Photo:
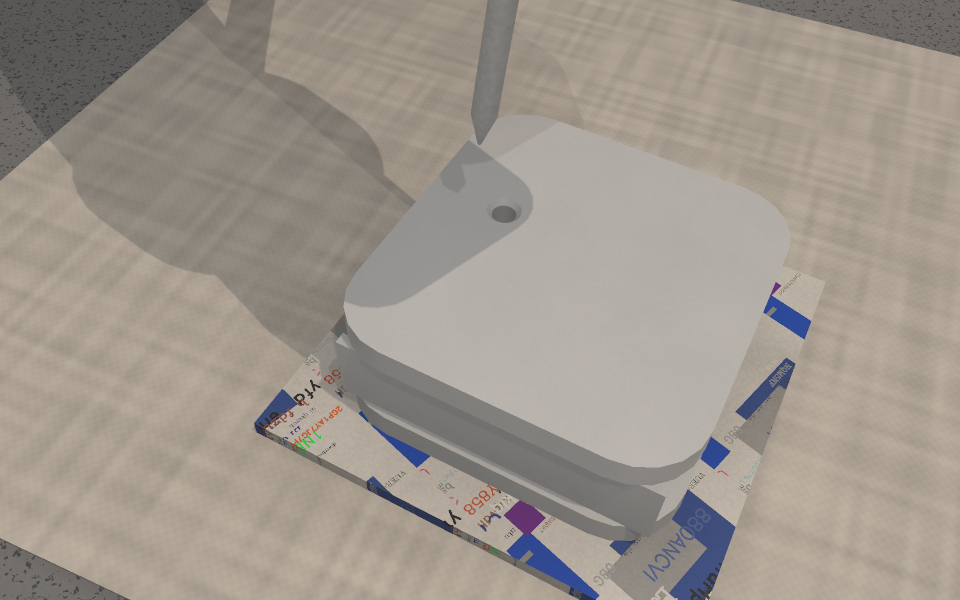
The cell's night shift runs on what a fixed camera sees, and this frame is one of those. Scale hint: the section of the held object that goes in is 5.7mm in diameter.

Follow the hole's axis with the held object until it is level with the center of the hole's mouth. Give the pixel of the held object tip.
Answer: (475, 232)
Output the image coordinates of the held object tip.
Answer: (479, 143)
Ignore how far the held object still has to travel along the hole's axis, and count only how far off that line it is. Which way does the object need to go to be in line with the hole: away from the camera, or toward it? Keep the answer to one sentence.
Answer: It needs to go away from the camera.
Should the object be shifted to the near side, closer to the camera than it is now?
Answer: No
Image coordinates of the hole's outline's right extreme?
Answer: (516, 211)
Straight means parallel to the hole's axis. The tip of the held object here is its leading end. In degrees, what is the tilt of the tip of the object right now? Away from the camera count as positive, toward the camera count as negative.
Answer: +4°
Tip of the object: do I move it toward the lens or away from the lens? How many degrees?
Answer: Toward the lens, 4°
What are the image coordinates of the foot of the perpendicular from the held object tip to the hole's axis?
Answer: (510, 121)
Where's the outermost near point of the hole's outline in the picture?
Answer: (503, 219)
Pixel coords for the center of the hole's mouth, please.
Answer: (504, 210)
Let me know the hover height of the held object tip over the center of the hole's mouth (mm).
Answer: 27.7 mm
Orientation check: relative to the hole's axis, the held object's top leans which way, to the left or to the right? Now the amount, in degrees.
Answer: Right, 5°
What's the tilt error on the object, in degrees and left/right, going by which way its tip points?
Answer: 5° left
